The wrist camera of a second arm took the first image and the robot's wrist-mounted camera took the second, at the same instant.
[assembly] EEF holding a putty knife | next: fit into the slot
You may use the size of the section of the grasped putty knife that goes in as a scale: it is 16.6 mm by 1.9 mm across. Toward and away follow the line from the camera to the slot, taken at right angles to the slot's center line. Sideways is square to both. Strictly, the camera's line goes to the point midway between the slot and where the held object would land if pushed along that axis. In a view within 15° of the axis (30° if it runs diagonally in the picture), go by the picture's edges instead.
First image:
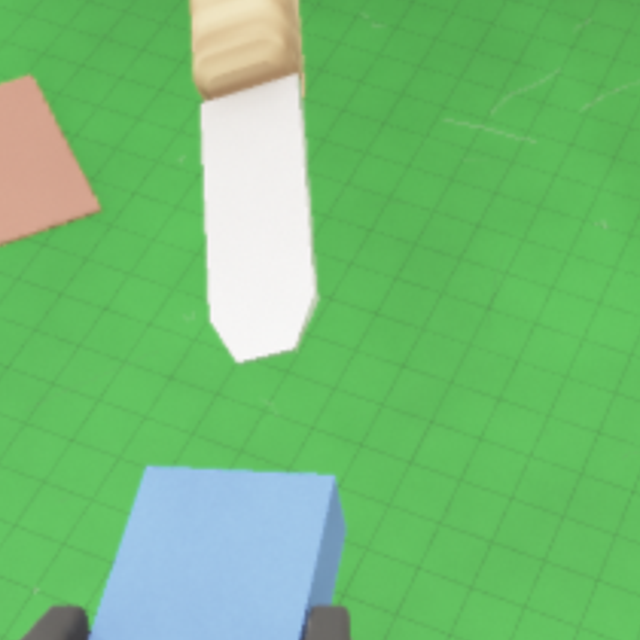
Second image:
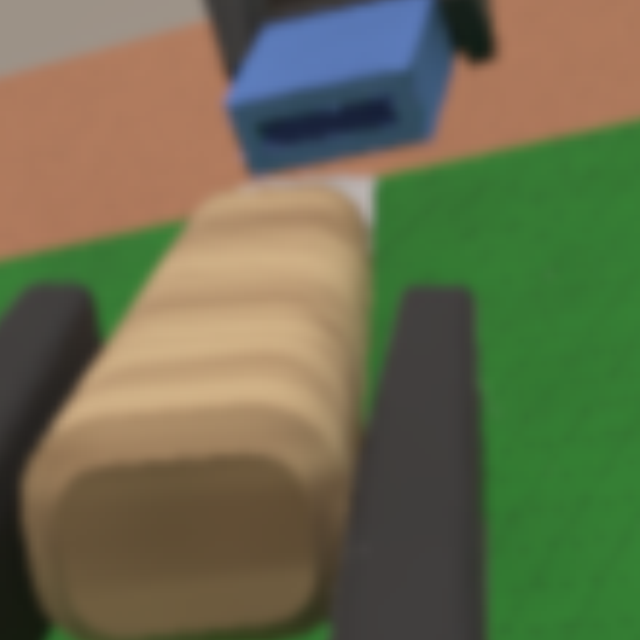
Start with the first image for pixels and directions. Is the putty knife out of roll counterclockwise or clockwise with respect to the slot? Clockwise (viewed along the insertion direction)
clockwise

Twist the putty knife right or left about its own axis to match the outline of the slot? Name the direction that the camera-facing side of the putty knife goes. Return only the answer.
right

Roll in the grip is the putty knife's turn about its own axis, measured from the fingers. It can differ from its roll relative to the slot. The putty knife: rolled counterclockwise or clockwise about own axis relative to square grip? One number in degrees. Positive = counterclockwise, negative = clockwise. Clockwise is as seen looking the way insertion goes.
+3

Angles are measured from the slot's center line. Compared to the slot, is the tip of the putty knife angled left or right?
Right.

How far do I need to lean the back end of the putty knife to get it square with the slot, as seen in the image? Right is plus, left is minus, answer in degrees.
16°

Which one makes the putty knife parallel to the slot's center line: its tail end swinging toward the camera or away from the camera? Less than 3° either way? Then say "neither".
away

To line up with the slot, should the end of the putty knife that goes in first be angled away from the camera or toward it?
toward
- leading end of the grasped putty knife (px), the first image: x=266, y=356
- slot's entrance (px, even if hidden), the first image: x=249, y=496
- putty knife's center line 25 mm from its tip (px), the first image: x=258, y=216
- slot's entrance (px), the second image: x=327, y=124
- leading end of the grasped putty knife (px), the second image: x=306, y=182
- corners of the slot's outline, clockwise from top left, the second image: x=256, y=124, x=390, y=95, x=399, y=123, x=265, y=151
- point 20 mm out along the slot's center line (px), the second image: x=301, y=185
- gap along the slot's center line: 24.7 mm
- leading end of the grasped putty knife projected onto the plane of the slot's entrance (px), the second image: x=338, y=106
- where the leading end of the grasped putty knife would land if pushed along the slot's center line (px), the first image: x=230, y=485

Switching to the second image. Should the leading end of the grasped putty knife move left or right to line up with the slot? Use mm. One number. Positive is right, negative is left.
-0.4
